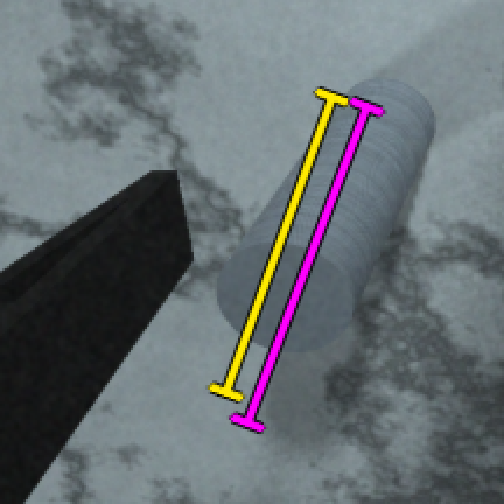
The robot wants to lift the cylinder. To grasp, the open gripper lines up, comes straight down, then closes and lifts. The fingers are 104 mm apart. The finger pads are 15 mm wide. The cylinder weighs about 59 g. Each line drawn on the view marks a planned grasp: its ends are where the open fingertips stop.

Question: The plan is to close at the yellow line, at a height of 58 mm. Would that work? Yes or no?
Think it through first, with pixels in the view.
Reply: Open fingertips: (226, 392) and (332, 97)
Way in: clear.
The fingers overlap it by 18 mm from their tips.
Width at the pads: 34 mm
Once gripped, the pads press on it about 5° from head-on.
Weight: about 59 g
Center of mass: (344, 195), 9 mm horizontally from the middle of where it's gripped
The pads can hold that.
Answer: Yes
